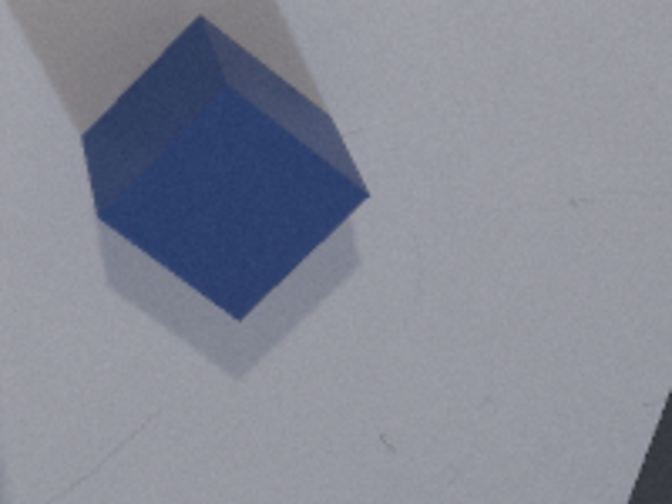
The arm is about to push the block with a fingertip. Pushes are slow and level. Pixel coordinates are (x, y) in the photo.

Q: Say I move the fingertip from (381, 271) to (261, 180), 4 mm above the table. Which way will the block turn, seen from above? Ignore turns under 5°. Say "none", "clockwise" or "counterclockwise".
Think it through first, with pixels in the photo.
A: In the photo, it goes mostly left.
The center of mass is at (219, 164). Projected to the push's height, it's at (211, 144).
The push's line passes through the center of mass.
Pushing left, through the center of mass, slides it with almost no turn.
Answer: none
